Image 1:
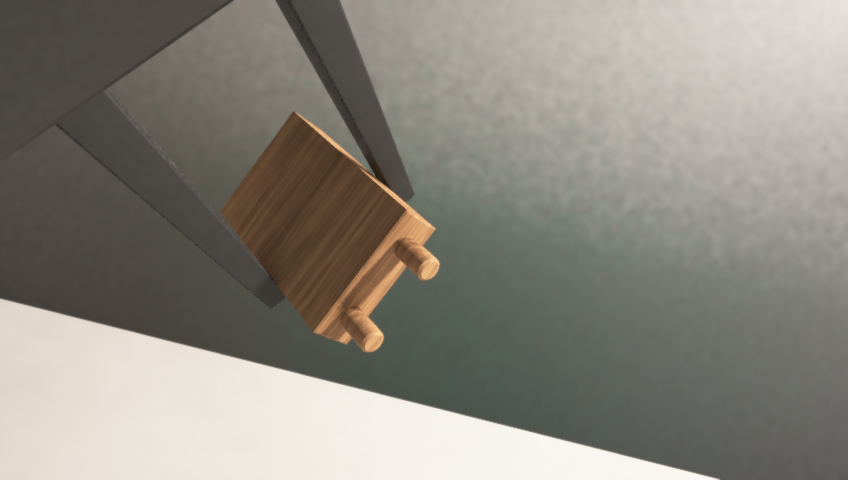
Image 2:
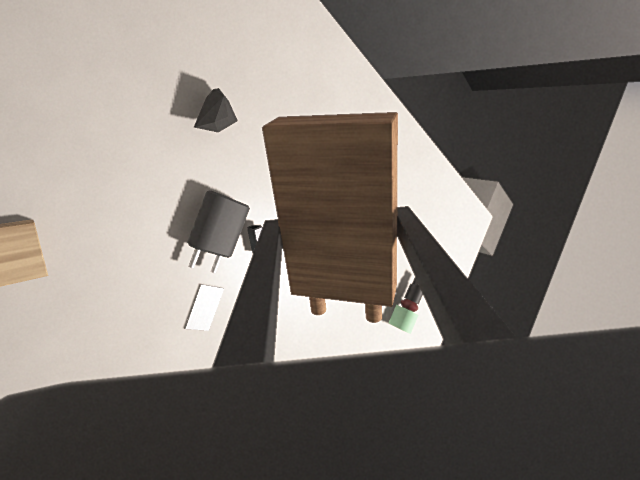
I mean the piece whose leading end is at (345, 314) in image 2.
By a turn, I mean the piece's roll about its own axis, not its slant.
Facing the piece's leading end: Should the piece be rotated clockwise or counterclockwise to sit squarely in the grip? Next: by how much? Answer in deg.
Clockwise, 20 deg
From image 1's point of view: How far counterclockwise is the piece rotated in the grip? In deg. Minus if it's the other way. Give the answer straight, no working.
20
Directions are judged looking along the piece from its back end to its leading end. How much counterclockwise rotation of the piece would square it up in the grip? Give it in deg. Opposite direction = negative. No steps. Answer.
20
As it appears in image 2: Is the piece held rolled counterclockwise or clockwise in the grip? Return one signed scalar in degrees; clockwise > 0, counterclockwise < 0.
20
